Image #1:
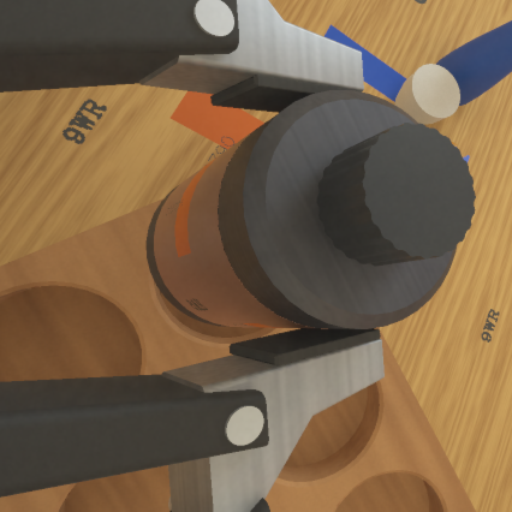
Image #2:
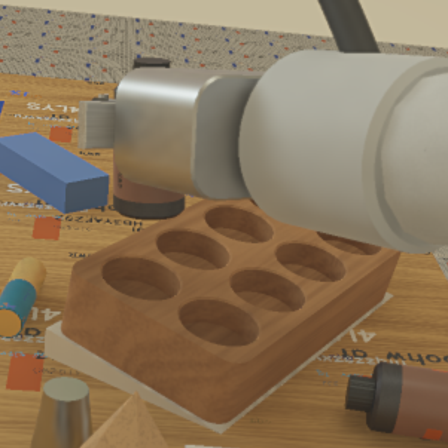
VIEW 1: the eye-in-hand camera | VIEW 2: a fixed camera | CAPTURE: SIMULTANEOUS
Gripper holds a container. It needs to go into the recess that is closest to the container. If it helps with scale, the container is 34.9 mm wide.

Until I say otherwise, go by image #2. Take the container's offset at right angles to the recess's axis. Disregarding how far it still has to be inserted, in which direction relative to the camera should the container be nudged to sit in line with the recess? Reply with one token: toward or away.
away

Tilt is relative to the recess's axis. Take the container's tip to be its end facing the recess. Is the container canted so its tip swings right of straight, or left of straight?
Right

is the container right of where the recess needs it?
no

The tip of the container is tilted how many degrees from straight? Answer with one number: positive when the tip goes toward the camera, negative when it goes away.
+10.0°
